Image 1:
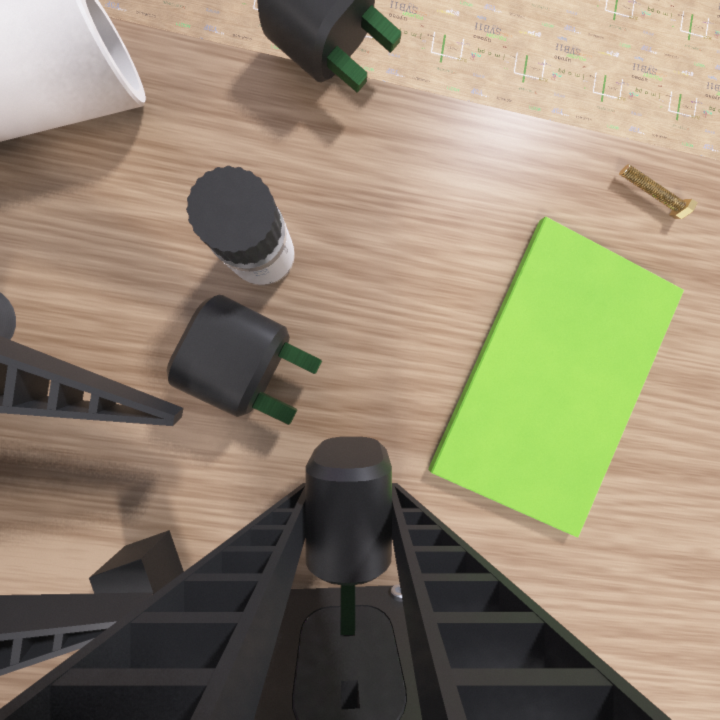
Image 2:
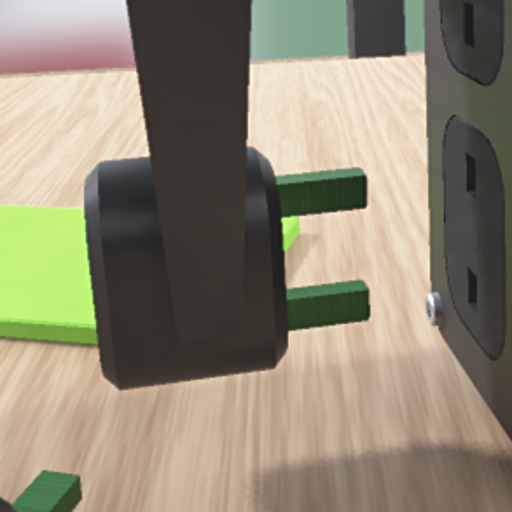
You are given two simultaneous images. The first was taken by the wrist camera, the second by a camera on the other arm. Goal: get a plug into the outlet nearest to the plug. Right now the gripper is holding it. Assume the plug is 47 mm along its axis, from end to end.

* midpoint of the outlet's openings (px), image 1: (348, 656)
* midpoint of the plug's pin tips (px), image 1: (349, 596)
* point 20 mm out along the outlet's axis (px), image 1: (349, 594)
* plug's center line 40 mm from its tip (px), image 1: (349, 472)
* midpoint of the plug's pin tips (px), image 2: (366, 244)
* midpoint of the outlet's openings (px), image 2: (471, 233)
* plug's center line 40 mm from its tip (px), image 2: (139, 271)
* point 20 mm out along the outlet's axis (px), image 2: (363, 245)
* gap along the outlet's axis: 19.5 mm
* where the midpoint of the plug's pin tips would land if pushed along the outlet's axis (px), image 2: (471, 233)
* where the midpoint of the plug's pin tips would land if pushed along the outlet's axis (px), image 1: (348, 657)

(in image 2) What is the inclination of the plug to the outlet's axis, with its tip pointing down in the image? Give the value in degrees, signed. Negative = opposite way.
-1

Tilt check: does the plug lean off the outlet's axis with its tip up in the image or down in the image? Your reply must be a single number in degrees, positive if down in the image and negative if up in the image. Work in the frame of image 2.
-1

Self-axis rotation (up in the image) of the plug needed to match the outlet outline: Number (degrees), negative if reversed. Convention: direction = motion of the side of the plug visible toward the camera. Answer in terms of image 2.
+5

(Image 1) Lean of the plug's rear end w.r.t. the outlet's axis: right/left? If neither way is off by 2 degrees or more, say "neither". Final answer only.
neither

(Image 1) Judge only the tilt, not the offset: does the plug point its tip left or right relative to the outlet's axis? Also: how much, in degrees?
right, 1 degree
